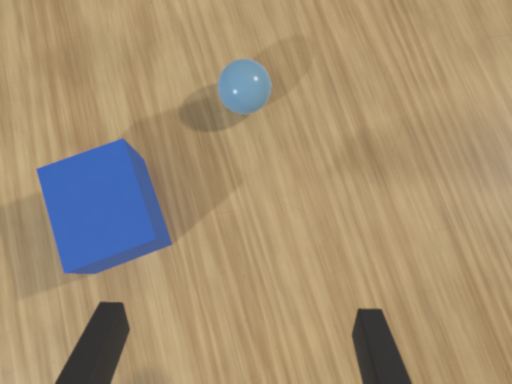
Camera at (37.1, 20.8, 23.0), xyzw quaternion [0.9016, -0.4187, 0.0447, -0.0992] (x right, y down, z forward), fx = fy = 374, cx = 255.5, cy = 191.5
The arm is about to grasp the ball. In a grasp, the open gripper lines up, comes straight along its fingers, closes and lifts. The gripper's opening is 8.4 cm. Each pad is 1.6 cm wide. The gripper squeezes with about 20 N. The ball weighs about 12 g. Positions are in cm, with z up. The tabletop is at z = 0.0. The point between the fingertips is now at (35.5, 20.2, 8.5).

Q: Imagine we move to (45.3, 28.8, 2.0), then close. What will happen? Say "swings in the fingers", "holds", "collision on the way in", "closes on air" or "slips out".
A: holds
